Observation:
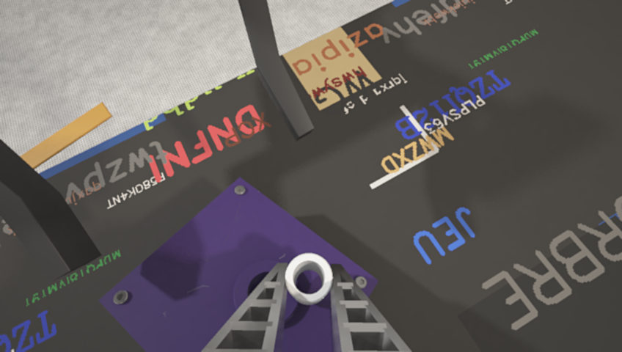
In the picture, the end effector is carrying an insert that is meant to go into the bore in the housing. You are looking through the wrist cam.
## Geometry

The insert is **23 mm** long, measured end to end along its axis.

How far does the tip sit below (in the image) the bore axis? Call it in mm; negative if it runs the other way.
-2.3

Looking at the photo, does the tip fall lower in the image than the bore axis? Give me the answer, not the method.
no

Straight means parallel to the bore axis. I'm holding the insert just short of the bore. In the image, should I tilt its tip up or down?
Down

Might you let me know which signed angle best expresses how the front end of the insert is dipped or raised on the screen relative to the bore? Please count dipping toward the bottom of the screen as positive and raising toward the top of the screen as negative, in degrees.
-10°

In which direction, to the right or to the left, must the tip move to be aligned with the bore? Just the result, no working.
left

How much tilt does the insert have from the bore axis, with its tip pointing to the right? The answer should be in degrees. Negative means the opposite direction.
6
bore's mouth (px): [267, 291]
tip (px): [308, 283]
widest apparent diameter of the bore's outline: 41 px
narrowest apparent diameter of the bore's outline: 39 px
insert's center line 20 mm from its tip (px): [308, 278]
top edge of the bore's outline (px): [268, 271]
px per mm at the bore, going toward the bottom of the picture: 2.8
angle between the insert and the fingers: 47 degrees
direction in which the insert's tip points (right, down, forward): [-0.01, 0.41, 0.91]
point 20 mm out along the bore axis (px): [266, 275]

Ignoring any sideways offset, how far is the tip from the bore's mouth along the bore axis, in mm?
Unclear from nearly end-on: roughly 0 to 7 mm. A side view would settle it.
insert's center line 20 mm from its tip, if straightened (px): [315, 266]
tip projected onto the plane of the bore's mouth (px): [308, 285]
